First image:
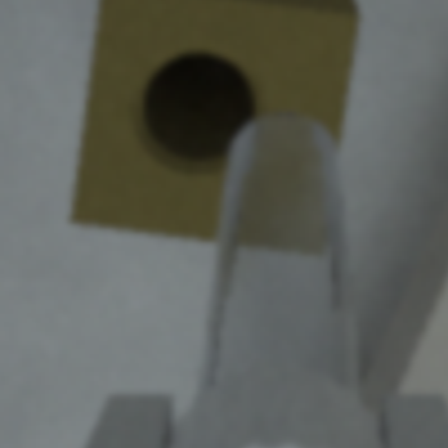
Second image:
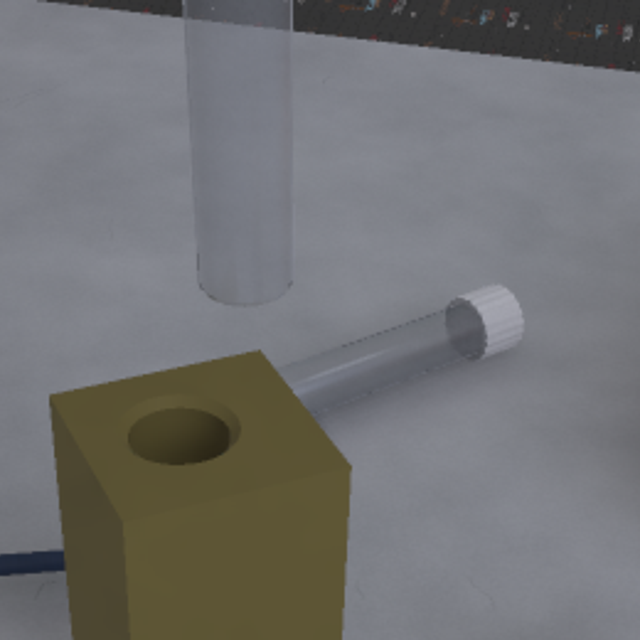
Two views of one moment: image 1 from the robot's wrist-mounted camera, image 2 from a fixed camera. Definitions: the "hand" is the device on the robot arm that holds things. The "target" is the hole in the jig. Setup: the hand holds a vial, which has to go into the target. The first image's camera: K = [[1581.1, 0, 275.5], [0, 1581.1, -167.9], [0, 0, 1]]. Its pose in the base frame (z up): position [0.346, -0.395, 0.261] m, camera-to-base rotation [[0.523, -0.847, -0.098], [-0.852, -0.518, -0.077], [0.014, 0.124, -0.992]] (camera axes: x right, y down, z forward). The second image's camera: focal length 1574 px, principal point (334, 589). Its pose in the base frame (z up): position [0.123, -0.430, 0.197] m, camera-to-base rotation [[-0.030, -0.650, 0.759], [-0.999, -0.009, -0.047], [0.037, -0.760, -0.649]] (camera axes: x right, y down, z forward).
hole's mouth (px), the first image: (198, 109)
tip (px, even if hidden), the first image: (284, 164)
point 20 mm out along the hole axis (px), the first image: (192, 165)
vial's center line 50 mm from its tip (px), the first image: (279, 381)
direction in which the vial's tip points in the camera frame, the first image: [0.01, -0.12, 0.99]
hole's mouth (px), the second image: (179, 428)
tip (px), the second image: (245, 284)
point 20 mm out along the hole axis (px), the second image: (174, 294)
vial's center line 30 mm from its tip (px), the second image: (239, 52)
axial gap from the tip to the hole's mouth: 19 mm
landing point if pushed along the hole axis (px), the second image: (245, 408)
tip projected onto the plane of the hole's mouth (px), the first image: (281, 112)

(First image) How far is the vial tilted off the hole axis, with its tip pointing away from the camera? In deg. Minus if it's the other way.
0

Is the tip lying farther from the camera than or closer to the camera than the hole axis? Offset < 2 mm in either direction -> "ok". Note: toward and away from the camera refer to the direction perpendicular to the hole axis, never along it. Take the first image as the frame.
ok

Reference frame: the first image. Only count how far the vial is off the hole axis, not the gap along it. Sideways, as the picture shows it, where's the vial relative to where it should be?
Too far right

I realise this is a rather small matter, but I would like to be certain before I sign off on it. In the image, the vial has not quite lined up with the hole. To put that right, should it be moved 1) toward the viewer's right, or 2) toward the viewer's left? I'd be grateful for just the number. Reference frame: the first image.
2

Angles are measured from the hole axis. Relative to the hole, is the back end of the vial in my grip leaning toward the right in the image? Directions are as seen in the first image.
No

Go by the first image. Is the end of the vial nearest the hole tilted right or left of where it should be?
right
